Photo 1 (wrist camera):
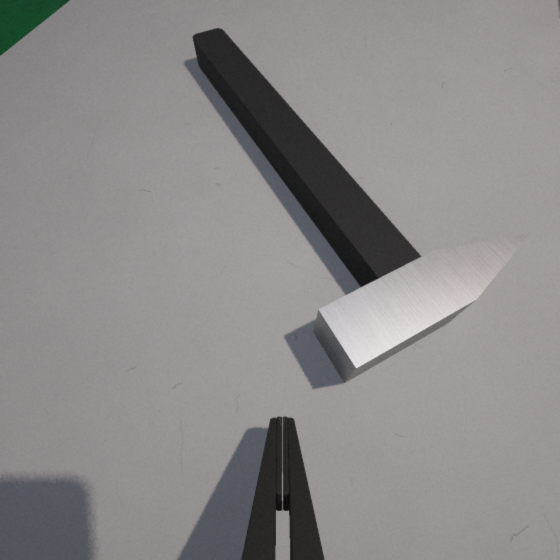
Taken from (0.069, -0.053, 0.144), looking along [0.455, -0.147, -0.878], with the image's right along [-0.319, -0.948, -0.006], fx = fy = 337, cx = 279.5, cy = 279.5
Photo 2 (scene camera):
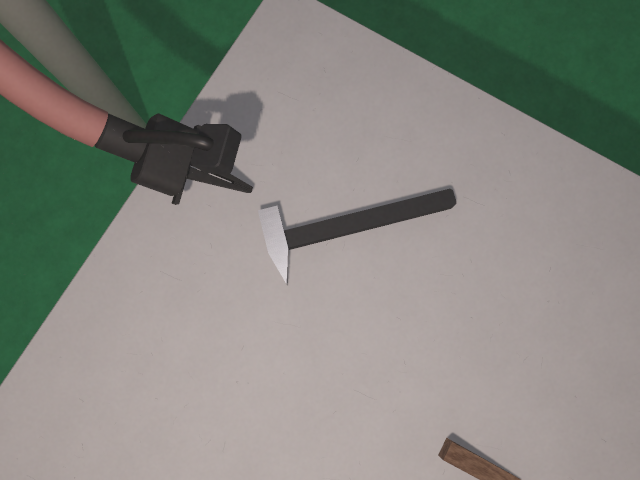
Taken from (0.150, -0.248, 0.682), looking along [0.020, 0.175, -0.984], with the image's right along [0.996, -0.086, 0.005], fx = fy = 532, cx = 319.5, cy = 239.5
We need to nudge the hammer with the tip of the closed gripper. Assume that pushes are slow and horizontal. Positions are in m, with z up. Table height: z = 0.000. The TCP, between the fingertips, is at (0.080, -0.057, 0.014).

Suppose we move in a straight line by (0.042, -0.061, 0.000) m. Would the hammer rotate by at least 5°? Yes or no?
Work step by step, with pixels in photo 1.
The push goes from (282, 424) to (382, 279).
In photo 1, it goes mostly up.
The center of mass is at (388, 275).
The push's line passes through the center of mass.
Pushing up, through the center of mass, slides it with almost no turn.
Answer: No
